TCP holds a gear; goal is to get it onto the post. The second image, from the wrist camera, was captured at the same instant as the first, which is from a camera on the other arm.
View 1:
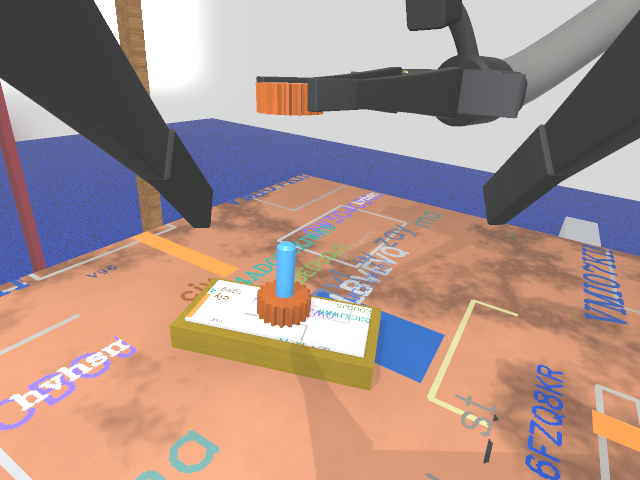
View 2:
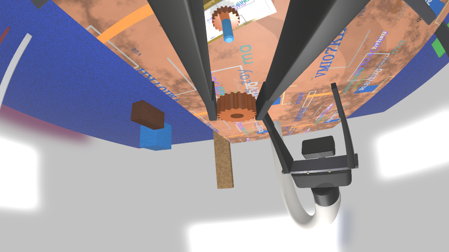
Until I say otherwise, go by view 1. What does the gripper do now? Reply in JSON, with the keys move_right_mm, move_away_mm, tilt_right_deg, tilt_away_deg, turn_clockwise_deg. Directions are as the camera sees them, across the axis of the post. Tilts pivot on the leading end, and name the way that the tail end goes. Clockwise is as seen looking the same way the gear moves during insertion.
{"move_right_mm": 1.2, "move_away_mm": 0.3, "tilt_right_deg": 3, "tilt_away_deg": -3, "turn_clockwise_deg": 0}
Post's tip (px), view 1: (286, 243)
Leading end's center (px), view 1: (290, 112)
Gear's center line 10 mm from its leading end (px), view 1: (290, 89)
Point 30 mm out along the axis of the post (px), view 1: (289, 190)
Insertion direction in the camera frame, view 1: [-0.08, 0.90, 0.42]
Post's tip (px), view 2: (229, 40)
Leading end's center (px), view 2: (236, 101)
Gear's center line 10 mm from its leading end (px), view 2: (236, 112)
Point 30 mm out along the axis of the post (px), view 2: (232, 62)
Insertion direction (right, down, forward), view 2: [-0.08, -0.95, 0.29]
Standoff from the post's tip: 68.2 mm
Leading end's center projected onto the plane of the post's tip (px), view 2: (228, 41)
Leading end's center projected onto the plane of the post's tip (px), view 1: (284, 244)
